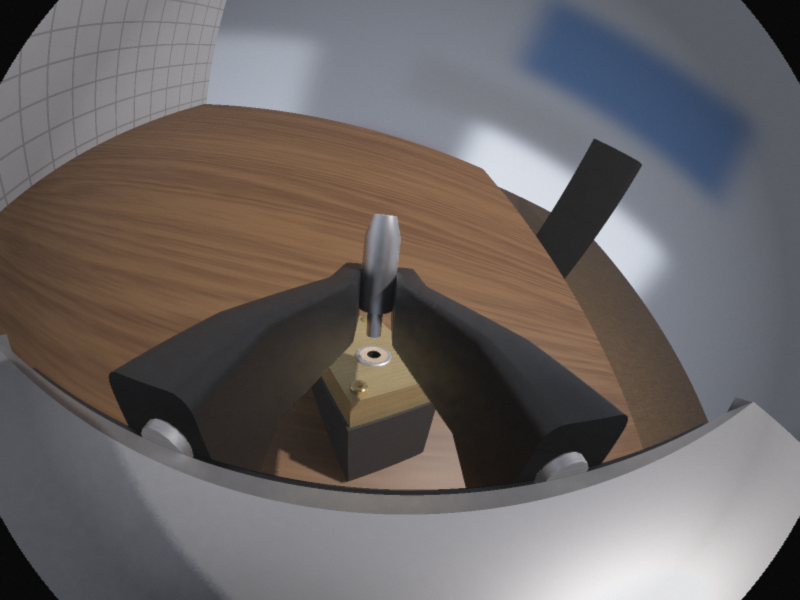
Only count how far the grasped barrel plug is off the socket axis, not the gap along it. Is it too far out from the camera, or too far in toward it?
Too far in toward the camera, 11.2 mm.
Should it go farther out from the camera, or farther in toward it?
Farther out from the camera, 11.2 mm.
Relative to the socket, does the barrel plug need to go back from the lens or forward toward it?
Back from the lens, 11.2 mm.
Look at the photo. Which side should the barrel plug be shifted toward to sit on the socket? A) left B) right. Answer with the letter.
B
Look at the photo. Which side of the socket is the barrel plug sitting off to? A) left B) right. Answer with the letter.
A
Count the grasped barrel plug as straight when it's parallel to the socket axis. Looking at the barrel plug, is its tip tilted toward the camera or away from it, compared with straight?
toward
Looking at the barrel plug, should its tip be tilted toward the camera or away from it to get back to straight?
away
